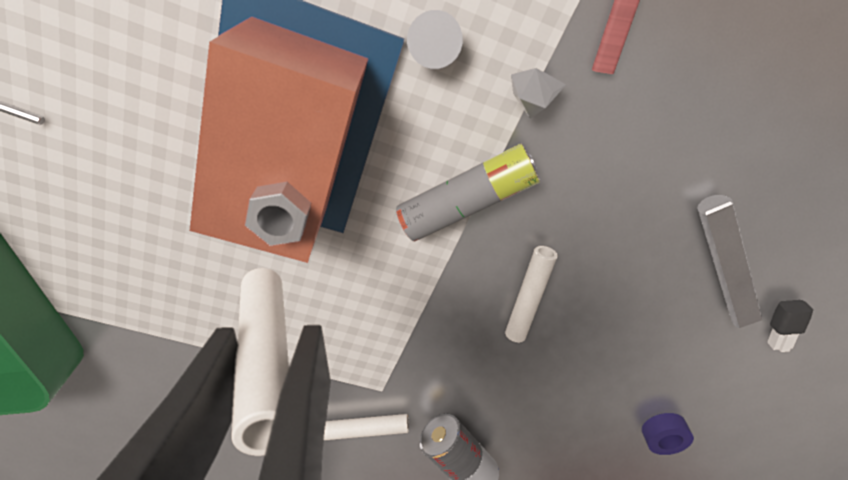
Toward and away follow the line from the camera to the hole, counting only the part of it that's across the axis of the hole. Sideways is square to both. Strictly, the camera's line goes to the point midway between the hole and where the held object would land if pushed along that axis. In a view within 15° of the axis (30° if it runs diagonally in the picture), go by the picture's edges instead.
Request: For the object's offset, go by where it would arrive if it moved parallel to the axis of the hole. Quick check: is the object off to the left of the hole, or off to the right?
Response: It's off to the right.
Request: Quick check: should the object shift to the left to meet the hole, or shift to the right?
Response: It should shift to the left.
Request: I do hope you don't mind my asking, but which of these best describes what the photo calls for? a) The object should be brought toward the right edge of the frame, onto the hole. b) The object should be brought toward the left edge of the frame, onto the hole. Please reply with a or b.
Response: b
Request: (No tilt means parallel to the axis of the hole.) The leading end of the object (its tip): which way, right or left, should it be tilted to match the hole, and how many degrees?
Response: Right, 11°
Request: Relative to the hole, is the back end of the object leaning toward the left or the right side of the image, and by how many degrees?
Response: Toward the right side, 11 degrees
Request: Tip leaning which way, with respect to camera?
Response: Away from the camera.
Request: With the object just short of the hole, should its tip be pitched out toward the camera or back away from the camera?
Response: Out toward the camera
